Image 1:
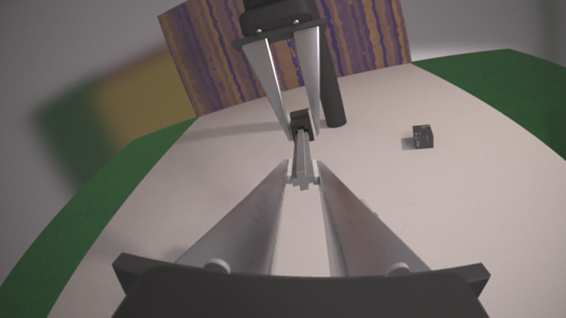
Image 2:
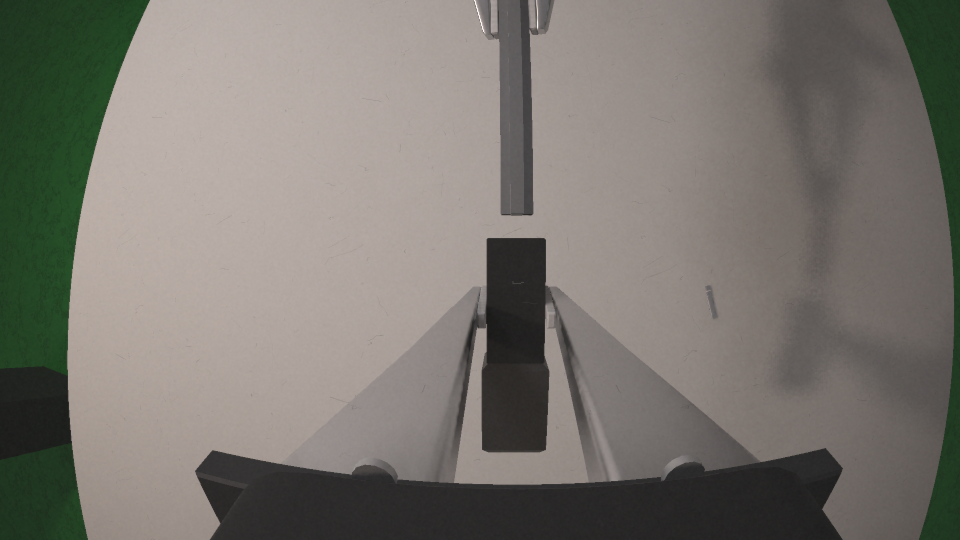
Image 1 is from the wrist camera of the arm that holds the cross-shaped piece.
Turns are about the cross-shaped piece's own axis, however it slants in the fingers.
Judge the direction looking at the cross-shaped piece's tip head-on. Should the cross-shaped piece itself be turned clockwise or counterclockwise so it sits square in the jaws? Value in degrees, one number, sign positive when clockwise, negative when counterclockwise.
-14.5
